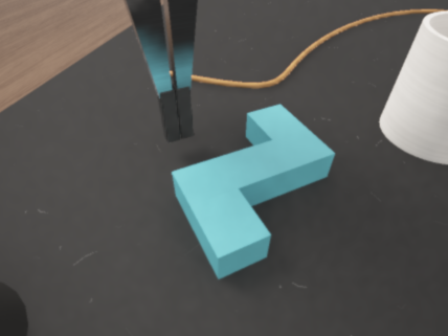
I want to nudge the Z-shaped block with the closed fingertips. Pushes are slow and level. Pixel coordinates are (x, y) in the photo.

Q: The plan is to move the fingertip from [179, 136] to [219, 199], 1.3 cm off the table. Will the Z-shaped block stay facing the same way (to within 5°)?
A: No.
